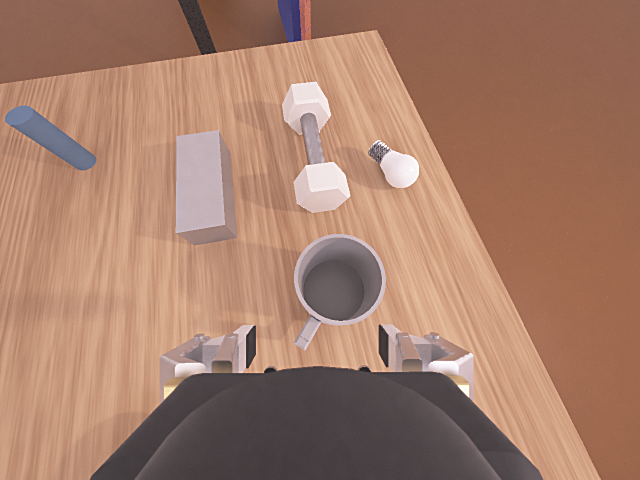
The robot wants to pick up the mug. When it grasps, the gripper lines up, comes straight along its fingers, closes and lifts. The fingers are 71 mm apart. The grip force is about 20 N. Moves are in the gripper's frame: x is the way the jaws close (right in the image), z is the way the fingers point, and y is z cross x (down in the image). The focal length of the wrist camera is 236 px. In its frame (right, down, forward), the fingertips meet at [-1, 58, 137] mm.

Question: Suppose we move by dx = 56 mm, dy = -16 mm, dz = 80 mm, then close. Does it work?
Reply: Yes.

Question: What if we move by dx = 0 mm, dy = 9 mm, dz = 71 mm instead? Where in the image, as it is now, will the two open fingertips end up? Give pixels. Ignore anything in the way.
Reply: [277, 315] and [357, 315]

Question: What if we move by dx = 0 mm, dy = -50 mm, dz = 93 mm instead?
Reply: [280, 247] and [353, 247]

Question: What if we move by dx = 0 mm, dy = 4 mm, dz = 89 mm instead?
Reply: [280, 304] and [354, 304]
